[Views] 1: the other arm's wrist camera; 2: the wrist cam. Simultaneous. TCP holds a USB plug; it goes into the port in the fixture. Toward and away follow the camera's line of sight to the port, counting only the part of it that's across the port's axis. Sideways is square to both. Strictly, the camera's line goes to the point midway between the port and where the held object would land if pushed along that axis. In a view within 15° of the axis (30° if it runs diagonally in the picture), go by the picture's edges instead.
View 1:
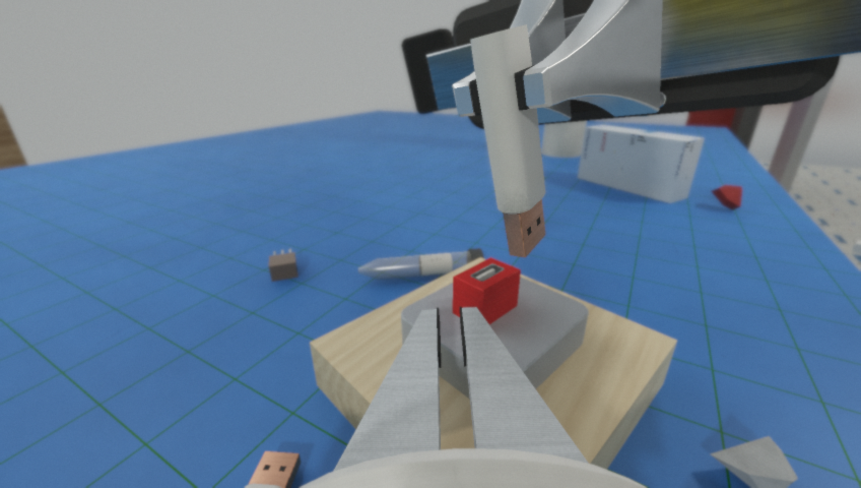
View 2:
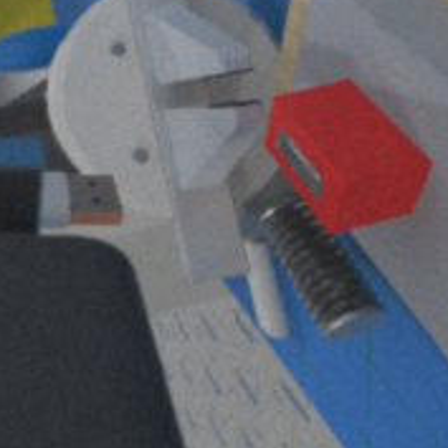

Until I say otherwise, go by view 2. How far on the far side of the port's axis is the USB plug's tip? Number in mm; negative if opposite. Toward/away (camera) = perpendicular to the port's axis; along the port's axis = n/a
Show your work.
View 2: tip at [117, 199], port at [299, 163]
View 1: tip at [528, 245], port at [487, 272]
Let g be the gap along the axis, d the offset away from view 2's camera, and s the offset downward in view 2
s ≈ -1.6 mm
In view 2 it looks 40.5 mm out along the axis: 0.89 g + 0.45 d = 40.5
In view 1 it looks 7.6 mm out along the axis: 0.87 g - 0.46 d + 0.16 s = 7.6
Solving: g = 27.7 mm, d = 35.3 mm
Answer: 35.3

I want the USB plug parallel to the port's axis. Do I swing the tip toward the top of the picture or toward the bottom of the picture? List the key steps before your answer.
Tip at [117, 199]
10 mm back along its center line: [75, 199]
If it were straight, that would be at [76, 209]
The difference has a component of 10.1 px toward the top of the picture
At about 4.52 px/mm, that's 10.1 / 4.52 = 2.2 mm
Its tail end leans asin(2.2 / 10) = 13° that way, so its tip points toward the bottom of the picture
Answer: Up

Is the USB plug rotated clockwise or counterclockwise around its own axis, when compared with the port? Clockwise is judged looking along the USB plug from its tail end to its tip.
Counterclockwise
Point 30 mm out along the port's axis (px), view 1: [492, 194]
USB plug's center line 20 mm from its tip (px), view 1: [517, 170]
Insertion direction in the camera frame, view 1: [0.01, 0.91, 0.41]
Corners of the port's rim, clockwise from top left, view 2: [282, 131], [321, 180], [317, 197], [278, 147]
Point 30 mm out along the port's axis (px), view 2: [148, 200]
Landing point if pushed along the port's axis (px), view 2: [227, 172]
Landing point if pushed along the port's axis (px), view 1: [518, 333]

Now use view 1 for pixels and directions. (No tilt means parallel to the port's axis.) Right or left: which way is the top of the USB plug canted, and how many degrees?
Left, 12 degrees

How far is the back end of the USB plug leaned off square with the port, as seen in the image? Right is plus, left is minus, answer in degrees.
-12°
